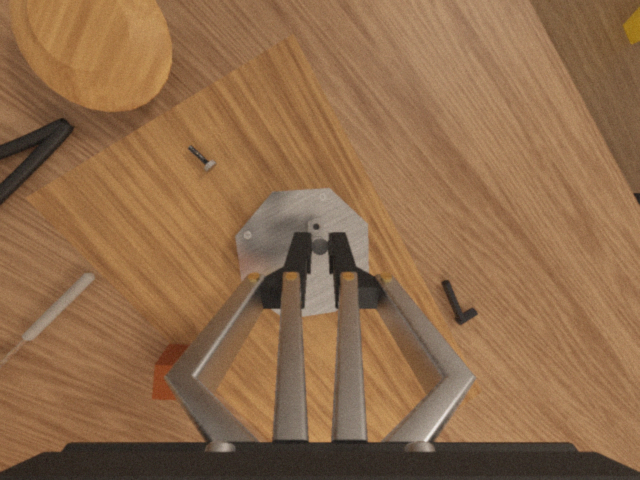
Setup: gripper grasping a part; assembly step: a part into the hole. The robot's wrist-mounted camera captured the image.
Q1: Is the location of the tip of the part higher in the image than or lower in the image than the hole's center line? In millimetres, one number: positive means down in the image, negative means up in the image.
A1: 2
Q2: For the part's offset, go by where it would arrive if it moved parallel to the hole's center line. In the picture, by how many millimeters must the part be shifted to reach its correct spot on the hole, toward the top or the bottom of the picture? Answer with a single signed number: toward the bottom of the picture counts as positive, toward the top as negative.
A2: -2 mm
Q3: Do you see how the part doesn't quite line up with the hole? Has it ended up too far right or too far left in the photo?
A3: It's ended up too far left.
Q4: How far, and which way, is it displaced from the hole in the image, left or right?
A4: 4 mm left
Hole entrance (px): x=316, y=227
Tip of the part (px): x=320, y=239
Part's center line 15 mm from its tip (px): x=320, y=245
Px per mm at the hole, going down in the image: 1.3
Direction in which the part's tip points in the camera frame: [0.00, -0.22, 0.98]
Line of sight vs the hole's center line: 13.1°
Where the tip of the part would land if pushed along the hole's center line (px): x=311, y=230
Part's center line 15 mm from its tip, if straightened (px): x=324, y=244
